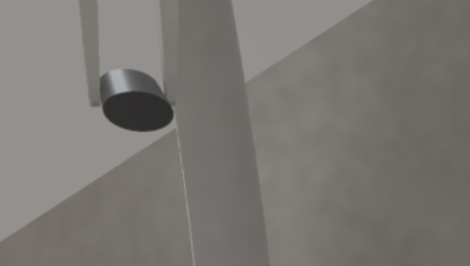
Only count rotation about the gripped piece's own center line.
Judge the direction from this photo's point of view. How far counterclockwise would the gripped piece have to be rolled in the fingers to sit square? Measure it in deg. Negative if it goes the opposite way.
7.6

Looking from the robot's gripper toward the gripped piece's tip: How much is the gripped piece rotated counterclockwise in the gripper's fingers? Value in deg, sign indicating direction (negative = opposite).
7.6
